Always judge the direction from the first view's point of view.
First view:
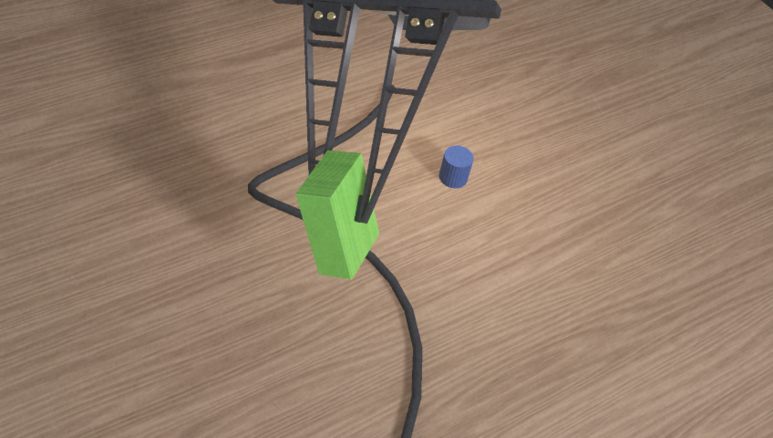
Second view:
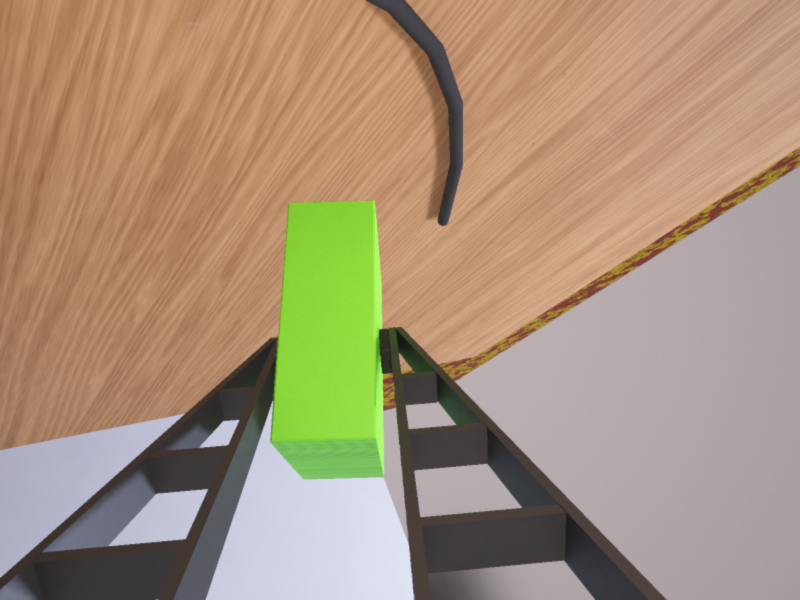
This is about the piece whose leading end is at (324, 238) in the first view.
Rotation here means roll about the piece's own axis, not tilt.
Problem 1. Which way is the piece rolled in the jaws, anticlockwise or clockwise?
anticlockwise
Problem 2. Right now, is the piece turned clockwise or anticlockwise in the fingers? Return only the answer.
anticlockwise
